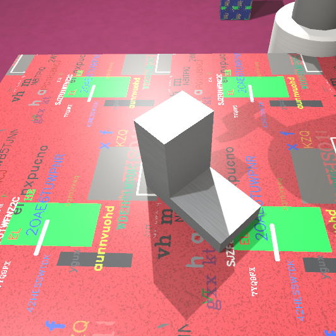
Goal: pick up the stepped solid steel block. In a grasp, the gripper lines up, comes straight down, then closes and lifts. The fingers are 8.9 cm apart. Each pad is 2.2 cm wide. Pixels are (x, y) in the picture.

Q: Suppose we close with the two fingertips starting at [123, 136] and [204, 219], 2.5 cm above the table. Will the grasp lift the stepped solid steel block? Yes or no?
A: Yes
